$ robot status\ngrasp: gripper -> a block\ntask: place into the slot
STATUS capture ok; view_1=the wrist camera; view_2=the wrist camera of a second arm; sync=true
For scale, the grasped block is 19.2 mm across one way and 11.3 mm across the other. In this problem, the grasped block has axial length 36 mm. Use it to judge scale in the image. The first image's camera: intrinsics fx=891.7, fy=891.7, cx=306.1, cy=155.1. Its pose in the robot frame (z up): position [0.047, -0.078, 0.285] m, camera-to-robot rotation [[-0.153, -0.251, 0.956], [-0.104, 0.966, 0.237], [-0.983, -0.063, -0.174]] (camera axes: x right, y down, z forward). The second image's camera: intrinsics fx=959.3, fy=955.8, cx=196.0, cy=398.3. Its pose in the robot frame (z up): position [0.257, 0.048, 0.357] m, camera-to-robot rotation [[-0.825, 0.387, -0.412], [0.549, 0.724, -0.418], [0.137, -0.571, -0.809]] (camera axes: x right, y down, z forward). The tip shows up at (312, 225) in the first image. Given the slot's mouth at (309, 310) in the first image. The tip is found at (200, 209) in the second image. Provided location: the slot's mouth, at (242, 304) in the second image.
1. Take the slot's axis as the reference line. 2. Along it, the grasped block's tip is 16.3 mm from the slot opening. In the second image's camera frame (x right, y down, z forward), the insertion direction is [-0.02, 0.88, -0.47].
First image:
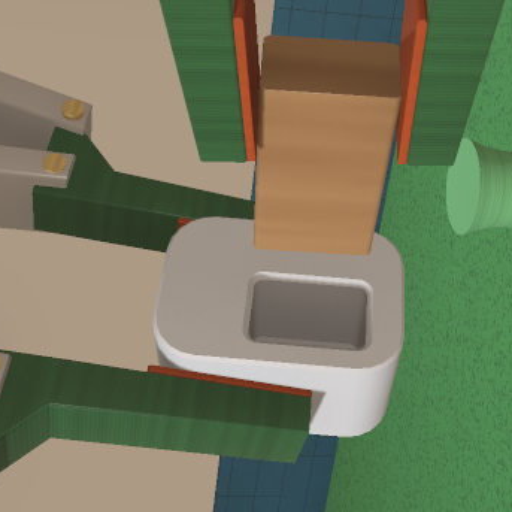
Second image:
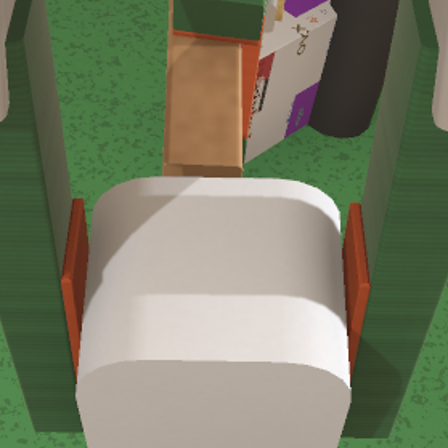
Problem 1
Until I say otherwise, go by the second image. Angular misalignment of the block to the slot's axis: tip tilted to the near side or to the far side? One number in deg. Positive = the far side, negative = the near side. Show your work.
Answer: Tip at (200, 209)
30 mm back along its center line: (202, 68)
If it were straight, that would be at (203, 65)
The difference has a component of 2.5 px to the far side
At about 4.75 px/mm, that's 2.5 / 4.75 = 0.5 mm
Its back end leans asin(0.5 / 30) = 1° that way, so its tip points to the near side
So: -1
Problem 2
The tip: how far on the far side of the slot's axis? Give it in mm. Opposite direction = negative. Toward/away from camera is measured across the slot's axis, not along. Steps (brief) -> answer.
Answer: The second image: tip at (200, 209), slot at (242, 304)
The first image: tip at (312, 225), slot at (309, 310)
Let g be the gap along the axis, d the offset away from the second image's camera, and s the offset to the right in the second image
s ≈ -6.3 mm
In the second image it looks 14.1 mm out along the axis: 0.83 g - 0.56 d - 0.02 s = 14.1
In the first image it looks -0.8 mm across the axis (right is positive): 1.0 d = -0.8
Solving: g = 16.3 mm, d = -0.8 mm
So: -0.8
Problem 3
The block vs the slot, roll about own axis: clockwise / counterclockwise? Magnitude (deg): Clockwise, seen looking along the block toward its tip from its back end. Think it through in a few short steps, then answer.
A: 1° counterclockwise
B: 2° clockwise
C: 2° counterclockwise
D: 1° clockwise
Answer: Across its tip, its midline runs from (161, 208) to (238, 211)
Matched to the slot, that would run from (161, 209) to (238, 210)
So it's rolled about 2° counterclockwise
So: C
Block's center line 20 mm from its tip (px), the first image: (322, 144)
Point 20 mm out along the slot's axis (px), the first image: (315, 243)
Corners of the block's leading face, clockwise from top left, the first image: (257, 195), (368, 202), (370, 256), (252, 249)
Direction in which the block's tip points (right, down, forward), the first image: [-0.07, 0.67, 0.74]
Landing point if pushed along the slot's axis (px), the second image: (197, 301)
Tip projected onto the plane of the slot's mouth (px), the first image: (307, 279)
